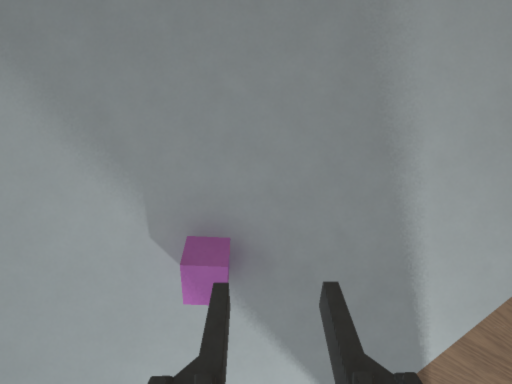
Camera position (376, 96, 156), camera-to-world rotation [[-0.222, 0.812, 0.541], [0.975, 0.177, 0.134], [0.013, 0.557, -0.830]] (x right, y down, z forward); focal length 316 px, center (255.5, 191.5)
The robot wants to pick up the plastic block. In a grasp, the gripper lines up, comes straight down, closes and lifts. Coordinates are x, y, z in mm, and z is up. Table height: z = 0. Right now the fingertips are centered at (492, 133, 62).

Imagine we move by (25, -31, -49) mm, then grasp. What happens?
It's held firmly, and lifts cleanly.

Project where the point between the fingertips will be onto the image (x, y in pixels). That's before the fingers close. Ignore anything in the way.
(210, 249)

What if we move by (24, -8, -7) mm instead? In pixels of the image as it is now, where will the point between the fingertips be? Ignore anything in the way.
(247, 311)

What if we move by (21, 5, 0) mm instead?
(274, 322)

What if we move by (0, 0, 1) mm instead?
(275, 296)

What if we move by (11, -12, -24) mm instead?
(245, 267)

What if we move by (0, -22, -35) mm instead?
(232, 236)

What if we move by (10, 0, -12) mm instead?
(268, 287)

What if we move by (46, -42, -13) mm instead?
(180, 317)
